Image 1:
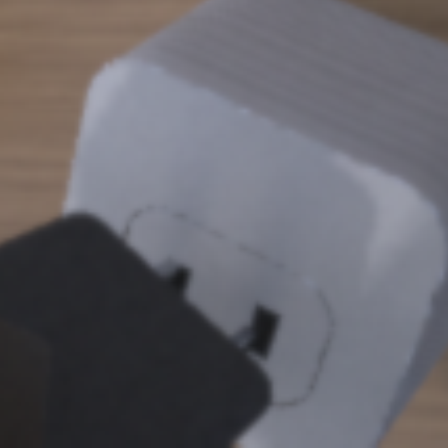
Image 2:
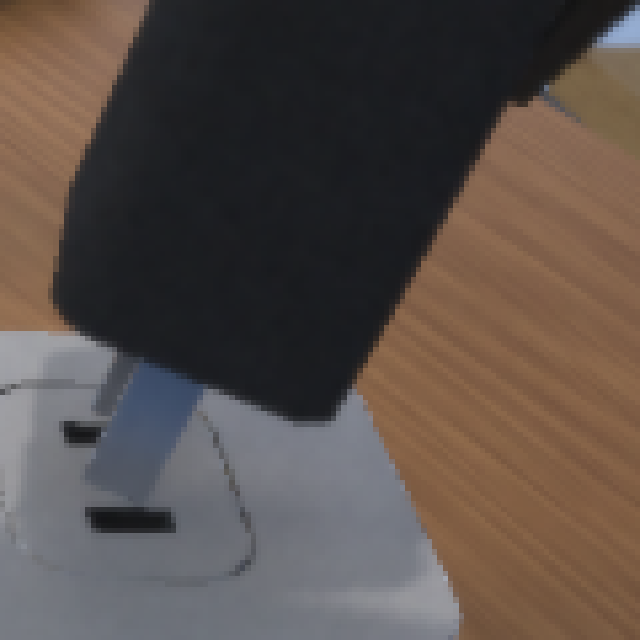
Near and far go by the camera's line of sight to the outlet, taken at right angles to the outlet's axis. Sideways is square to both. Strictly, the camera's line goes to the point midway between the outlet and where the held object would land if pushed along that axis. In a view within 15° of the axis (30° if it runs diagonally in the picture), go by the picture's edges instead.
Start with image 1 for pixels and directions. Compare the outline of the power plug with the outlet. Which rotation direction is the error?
Clockwise

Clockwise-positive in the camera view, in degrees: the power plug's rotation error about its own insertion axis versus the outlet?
16.3°

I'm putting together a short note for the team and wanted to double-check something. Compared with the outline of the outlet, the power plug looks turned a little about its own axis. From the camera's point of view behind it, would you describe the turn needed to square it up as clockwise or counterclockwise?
Counterclockwise

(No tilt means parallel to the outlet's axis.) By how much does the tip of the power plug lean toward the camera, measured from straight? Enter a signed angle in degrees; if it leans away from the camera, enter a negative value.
-11.0°

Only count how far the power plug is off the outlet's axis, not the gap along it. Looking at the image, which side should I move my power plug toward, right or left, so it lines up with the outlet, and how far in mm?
Right, 1.5 mm

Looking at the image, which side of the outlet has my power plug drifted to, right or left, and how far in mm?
Left, 1.5 mm
